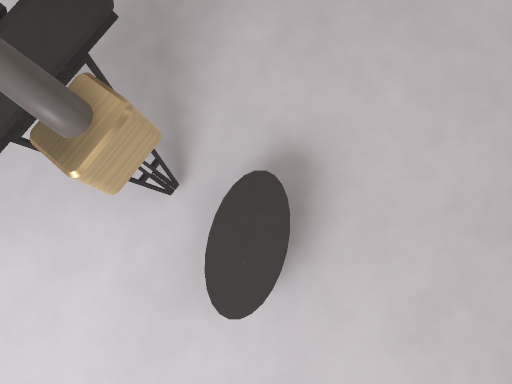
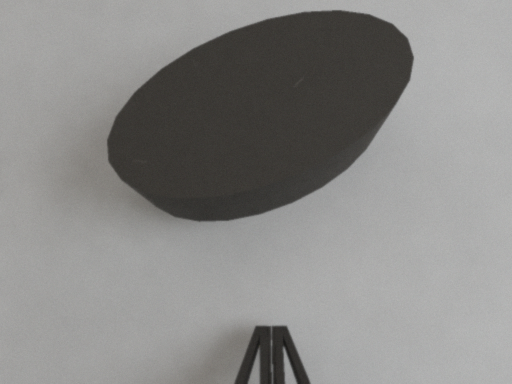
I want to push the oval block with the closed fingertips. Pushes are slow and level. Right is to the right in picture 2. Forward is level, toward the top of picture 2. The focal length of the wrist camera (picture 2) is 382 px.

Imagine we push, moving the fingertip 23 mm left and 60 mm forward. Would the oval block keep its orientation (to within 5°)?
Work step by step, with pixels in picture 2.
The push goes from (271, 329) to (207, 159).
In picture 2, it goes mostly up.
The center of mass is at (263, 123). Projected to the push's height, it's at (264, 137).
The push's line passes left of the center of mass.
Pushing up, left of the center of mass, turns it clockwise.
Answer: No

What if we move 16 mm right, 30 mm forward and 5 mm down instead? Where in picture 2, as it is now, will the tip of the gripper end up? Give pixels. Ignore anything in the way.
(315, 240)
